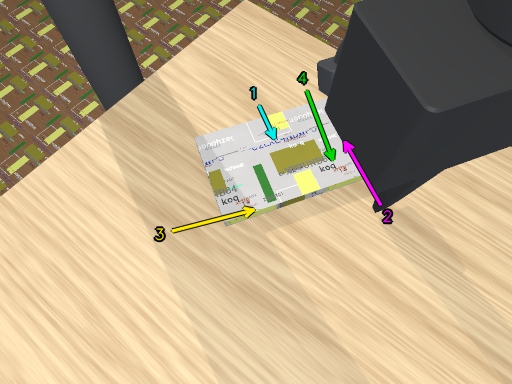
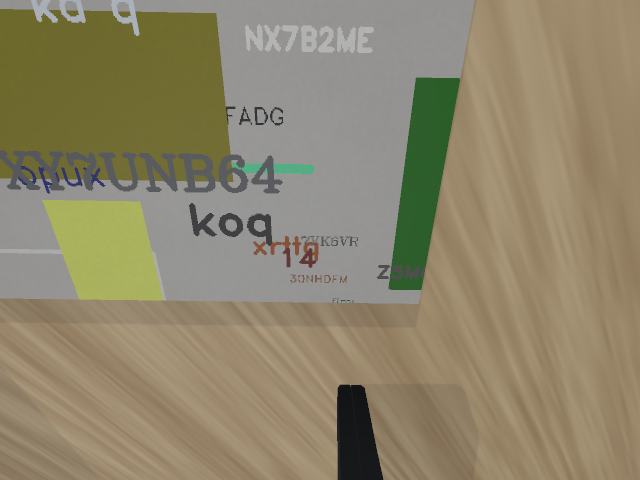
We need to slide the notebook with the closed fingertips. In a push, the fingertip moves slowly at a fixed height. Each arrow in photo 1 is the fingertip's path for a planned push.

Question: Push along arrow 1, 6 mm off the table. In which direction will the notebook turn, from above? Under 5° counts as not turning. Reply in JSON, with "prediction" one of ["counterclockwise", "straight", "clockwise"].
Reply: {"prediction": "straight"}
